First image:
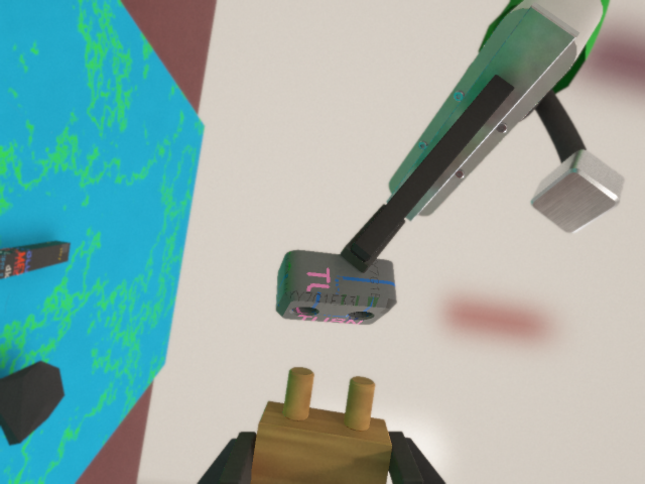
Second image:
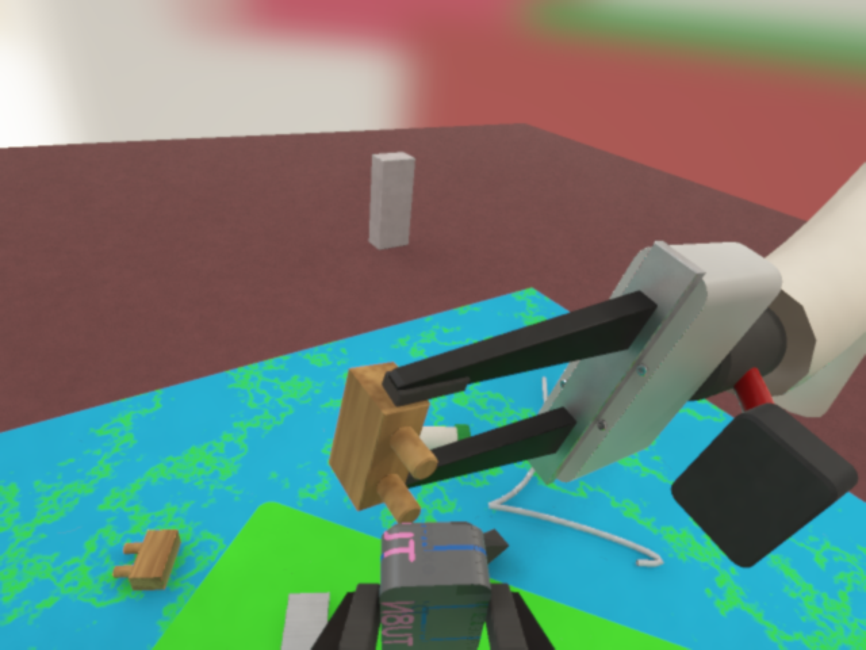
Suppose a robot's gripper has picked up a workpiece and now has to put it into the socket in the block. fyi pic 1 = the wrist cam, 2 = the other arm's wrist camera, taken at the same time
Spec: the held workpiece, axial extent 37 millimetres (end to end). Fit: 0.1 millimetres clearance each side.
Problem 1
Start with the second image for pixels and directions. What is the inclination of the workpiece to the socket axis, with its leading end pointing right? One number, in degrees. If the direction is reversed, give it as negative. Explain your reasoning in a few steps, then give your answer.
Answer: Leading end at (418, 494)
30 mm back along its center line: (369, 426)
If it were straight, that would be at (415, 415)
The difference has a component of 45.6 px left
At about 3.07 px/mm, that's 45.6 / 3.07 = 14.9 mm
Its tail end leans asin(14.9 / 30) = 30° that way, so its leading end points right
So: 30
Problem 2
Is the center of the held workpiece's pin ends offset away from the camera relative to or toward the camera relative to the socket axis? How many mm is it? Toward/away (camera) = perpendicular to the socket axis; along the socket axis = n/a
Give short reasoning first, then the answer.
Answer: The second image: leading end at (418, 494), socket at (428, 559)
The first image: leading end at (332, 375), socket at (332, 313)
Let g be the gap along the axis, d the offset away from the second image's camera, and s the offset to the right in the second image
s ≈ -1.9 mm
In the second image it looks 17.1 mm out along the axis: 0.88 g - 0.47 d = 17.1
In the first image it looks -0.5 mm across the axis (right is positive): -0.94 d + 0.34 s = -0.5
Solving: g = 19.3 mm, d = -0.2 mm
So: toward, 0.2 mm
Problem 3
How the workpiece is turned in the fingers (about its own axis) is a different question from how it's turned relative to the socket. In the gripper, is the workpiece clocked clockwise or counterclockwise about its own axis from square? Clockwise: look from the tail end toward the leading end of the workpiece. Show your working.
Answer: Across its leading end, its midline runs from (407, 497) to (429, 490)
Square in the fingers, that would run from (406, 498) to (429, 490)
So it's rolled about 2° counterclockwise
So: counterclockwise
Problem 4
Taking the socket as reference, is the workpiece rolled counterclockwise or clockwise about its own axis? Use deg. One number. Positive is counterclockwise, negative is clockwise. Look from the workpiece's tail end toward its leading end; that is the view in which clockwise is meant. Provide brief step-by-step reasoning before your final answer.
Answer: Across its leading end, its midline runs from (407, 497) to (429, 490)
Matched to the socket, that would run from (406, 500) to (429, 488)
So it's rolled about 15° counterclockwise
So: 15
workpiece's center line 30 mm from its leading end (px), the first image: (318, 470)
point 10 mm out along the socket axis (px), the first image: (333, 344)
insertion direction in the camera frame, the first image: [0.00, -0.88, 0.47]
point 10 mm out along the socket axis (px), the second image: (426, 523)
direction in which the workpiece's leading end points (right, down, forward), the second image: [0.55, 0.52, -0.66]
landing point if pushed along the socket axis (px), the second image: (421, 559)
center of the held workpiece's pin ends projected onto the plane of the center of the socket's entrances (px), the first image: (331, 315)
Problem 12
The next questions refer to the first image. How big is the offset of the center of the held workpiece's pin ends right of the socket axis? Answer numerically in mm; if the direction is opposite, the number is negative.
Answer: -0.5
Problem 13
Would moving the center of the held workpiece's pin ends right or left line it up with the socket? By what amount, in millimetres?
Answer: right, 0.5 mm
